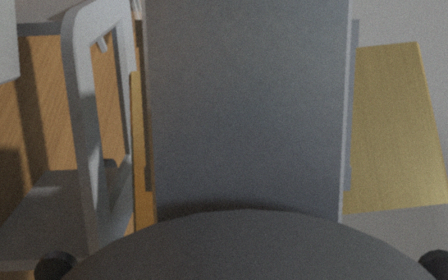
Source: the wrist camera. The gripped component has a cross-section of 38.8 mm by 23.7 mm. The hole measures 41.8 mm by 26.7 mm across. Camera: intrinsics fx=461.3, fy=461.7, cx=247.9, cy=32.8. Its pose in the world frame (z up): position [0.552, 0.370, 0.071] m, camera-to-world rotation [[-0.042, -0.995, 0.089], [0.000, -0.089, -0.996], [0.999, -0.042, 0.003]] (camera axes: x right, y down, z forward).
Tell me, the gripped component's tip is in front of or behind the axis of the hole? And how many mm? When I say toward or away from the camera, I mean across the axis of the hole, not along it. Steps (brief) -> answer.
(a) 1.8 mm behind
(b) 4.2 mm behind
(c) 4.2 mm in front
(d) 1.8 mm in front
Tip at (142, 152), hole at (116, 109)
Gap along the axis ≈ 8.1 mm
Pushed straight in, it lands at (111, 153)
Its miss has a component of 4.5 px toward the viewer
Scale that way ≈ 1.07 px/mm
Offset = 4.5 / 1.07 = 4.2 mm
Answer: c
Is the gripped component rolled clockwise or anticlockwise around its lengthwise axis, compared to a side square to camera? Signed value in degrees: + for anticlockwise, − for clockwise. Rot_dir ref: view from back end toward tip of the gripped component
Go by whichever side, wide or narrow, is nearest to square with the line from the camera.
-3
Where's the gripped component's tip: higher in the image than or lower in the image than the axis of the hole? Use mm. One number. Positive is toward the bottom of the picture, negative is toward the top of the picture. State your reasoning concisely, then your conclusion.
Tip at (142, 152), hole at (116, 109)
Gap along the axis ≈ 8.1 mm
Pushed straight in, it lands at (111, 153)
Its miss has a component of 44.0 px toward the bottom of the picture
Scale that way ≈ 3.76 px/mm
Offset = 44.0 / 3.76 = 11.7 mm
Answer: 11.7
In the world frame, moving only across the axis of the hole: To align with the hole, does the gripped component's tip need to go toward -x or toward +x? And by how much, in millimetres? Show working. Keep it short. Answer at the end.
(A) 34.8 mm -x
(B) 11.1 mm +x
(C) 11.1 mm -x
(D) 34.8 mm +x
Move toward the bottom of the picture ≈ -11.7 mm, along [-0.99, 0.11, 0.00]
Move away from the viewer ≈ 4.2 mm, along [-0.11, -0.99, 0.00]
x: -11.7 × -0.99 + 4.2 × -0.11 = 11.1 mm
Answer: B
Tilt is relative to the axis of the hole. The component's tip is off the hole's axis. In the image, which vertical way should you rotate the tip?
Up
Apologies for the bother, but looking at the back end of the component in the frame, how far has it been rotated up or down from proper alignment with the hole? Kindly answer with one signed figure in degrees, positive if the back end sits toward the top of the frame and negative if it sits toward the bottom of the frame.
+4°
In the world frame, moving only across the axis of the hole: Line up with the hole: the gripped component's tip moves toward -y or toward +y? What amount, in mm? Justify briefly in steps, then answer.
Move toward the bottom of the picture ≈ -11.7 mm, along [-0.99, 0.11, 0.00]
Move away from the viewer ≈ 4.2 mm, along [-0.11, -0.99, 0.00]
y: -11.7 × 0.11 + 4.2 × -0.99 = -5.4 mm
Answer: -y, 5.4 mm
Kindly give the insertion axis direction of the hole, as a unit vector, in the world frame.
[0.00, 0.00, -1.00]
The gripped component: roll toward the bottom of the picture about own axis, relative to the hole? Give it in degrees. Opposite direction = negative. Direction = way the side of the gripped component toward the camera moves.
-30
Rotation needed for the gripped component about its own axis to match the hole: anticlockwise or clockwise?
Anticlockwise
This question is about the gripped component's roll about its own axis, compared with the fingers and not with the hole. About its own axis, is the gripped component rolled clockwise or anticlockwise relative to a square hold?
Clockwise
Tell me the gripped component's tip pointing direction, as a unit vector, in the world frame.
[-0.06, 0.00, -1.00]
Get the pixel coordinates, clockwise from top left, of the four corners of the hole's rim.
(92, 49), (121, 25), (134, 154), (111, 204)
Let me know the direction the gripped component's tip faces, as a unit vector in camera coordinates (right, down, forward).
[-0.99, 0.10, -0.01]
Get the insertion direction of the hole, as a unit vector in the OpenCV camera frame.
[-1.00, 0.04, 0.00]
